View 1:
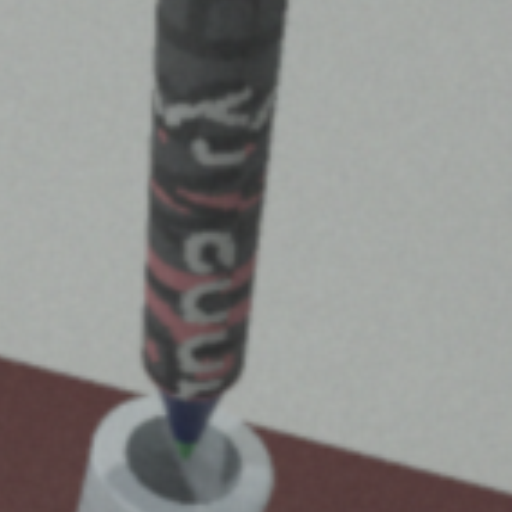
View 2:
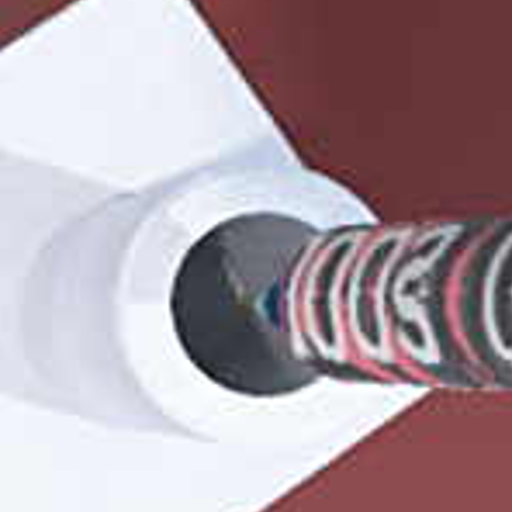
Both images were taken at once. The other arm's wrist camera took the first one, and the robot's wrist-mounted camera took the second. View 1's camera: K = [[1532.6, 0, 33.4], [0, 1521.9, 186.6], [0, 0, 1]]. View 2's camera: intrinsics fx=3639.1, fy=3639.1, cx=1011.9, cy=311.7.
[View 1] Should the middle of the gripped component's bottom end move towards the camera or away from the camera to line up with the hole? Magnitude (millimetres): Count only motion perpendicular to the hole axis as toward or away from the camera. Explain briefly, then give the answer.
Leading end at [185, 455], hole at [183, 458]
Gap along the axis ≈ 0.2 mm
Pushed straight in, it lands at [184, 457]
Its miss has a component of 0.9 px away from the camera
Scale that way ≈ 8.77 px/mm
Offset = 0.9 / 8.77 = 0.1 mm
Answer: 0.1 mm towards
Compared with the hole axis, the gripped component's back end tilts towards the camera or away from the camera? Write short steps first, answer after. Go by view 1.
If it were straight, the gripped component would be seen about 43° from end-on
It's seen about 35° from end-on
Its back end leans 43 - 35 = 8° towards the camera, so its leading end points away from the camera
Answer: Towards
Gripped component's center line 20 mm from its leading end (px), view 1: [197, 300]
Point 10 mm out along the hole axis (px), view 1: [206, 375]
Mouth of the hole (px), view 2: [265, 304]
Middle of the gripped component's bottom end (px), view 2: [263, 304]
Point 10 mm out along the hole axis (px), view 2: [298, 301]
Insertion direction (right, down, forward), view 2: [-0.36, 0.01, 0.93]
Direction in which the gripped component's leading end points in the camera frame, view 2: [-0.53, 0.00, 0.85]
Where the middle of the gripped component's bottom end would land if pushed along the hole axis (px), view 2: [262, 304]
